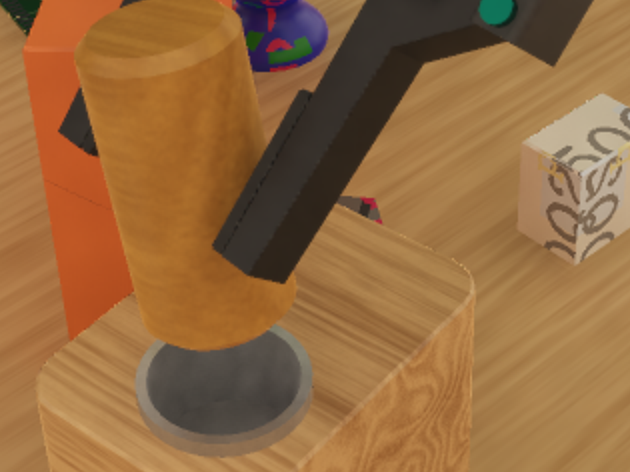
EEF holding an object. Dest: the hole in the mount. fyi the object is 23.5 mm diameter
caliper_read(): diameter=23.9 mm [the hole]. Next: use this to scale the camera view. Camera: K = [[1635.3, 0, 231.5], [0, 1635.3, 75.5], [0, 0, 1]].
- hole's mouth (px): (223, 376)
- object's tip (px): (221, 310)
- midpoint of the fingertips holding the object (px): (166, 204)
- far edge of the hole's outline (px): (218, 322)
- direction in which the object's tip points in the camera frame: [0.19, 0.88, 0.43]
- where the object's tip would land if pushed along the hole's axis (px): (226, 372)
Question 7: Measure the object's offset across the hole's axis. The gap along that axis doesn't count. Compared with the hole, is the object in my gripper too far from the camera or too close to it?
It's too far from the camera.
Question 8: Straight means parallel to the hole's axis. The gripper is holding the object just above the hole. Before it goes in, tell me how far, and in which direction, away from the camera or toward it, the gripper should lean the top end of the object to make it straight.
9.6 degrees, toward the camera
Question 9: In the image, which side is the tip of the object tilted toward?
Right
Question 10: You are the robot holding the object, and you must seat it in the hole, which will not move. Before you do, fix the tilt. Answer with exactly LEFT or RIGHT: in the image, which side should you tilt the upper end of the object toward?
RIGHT
